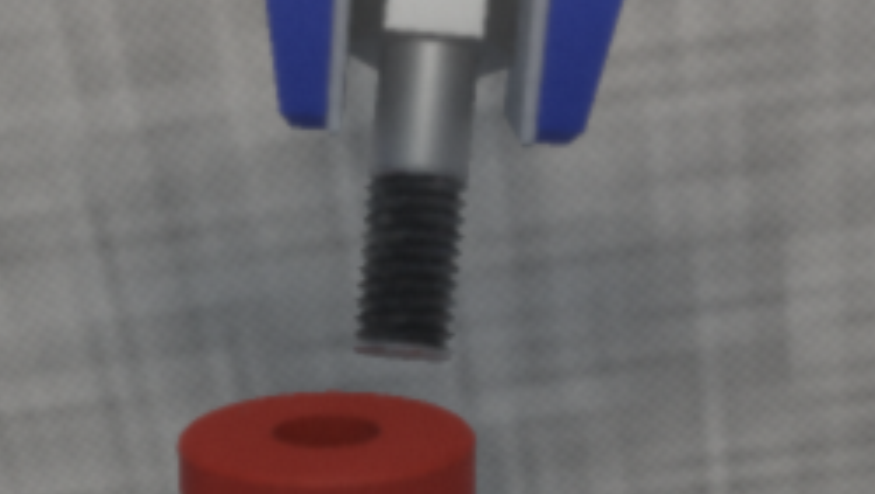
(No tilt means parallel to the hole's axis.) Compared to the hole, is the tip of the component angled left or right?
Left.
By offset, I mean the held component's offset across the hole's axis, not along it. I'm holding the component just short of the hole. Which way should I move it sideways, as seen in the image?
Left.
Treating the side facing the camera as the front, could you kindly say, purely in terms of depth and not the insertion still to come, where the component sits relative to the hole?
Behind it
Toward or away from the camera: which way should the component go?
Toward the camera
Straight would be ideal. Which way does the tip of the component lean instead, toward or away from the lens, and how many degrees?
Toward the lens, 19.2°
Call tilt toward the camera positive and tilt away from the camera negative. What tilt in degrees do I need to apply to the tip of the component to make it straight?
-19.2°
